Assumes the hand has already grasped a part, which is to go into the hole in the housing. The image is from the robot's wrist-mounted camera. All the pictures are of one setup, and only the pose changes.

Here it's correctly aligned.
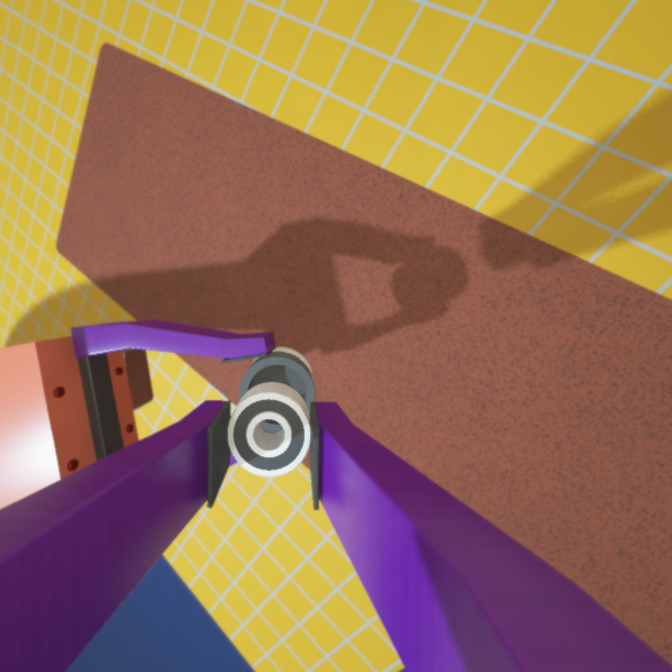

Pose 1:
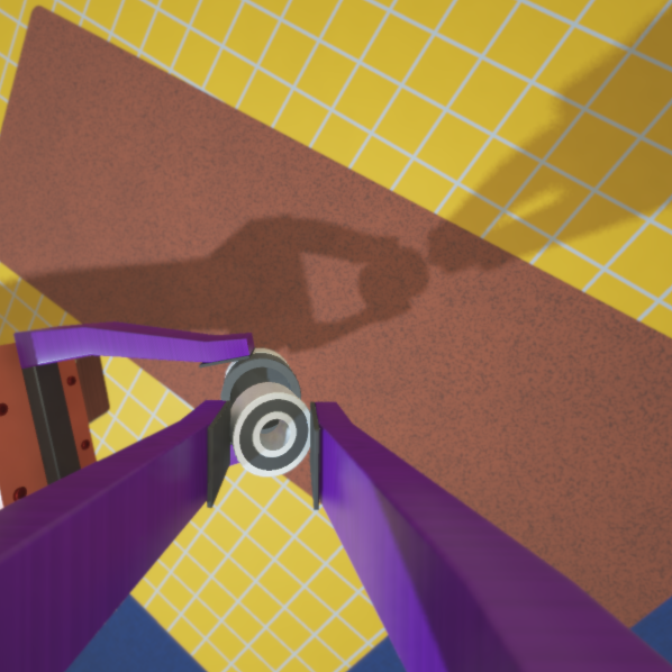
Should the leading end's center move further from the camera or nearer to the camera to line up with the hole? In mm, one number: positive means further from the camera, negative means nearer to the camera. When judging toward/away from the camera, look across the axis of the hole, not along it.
-0.1
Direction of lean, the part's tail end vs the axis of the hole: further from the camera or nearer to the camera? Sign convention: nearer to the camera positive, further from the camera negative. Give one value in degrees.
-2
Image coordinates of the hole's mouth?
(261, 398)
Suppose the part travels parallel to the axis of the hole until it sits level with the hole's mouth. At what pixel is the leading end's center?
(262, 398)

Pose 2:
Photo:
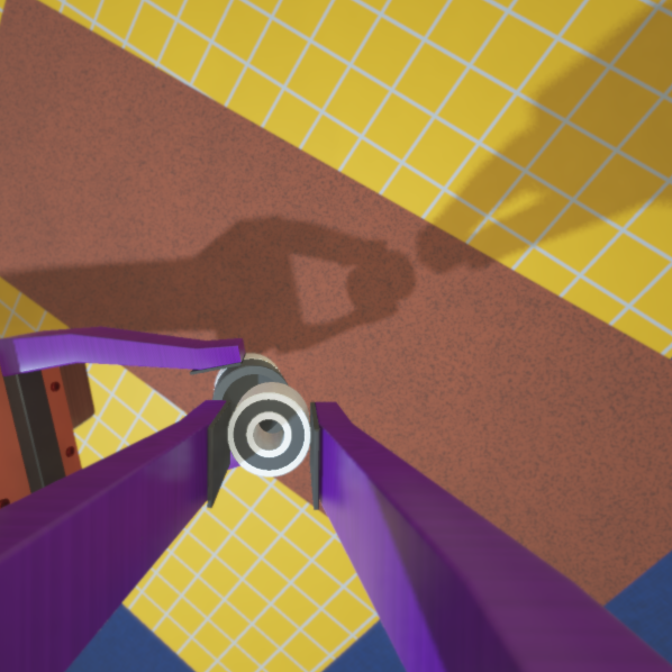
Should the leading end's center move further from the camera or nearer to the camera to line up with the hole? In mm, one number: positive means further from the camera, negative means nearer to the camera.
1.9
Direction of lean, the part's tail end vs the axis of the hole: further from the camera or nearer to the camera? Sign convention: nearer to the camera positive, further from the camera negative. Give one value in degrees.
4
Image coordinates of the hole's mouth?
(253, 405)
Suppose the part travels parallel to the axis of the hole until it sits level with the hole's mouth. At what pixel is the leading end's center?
(264, 396)
